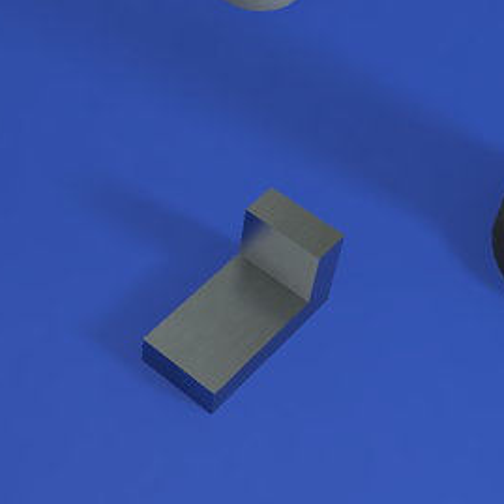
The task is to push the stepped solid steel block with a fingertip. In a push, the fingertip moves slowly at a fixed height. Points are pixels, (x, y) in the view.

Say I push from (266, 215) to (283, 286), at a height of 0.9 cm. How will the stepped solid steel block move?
It slides, and turns clockwise by about 15° (seen from above).

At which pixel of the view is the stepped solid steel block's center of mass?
(253, 297)

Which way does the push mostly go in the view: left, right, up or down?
down
